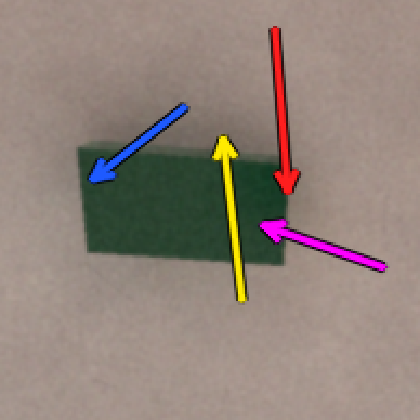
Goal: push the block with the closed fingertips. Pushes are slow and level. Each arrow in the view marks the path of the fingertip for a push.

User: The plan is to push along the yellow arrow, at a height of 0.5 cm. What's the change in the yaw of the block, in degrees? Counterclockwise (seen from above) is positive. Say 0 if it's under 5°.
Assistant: 59
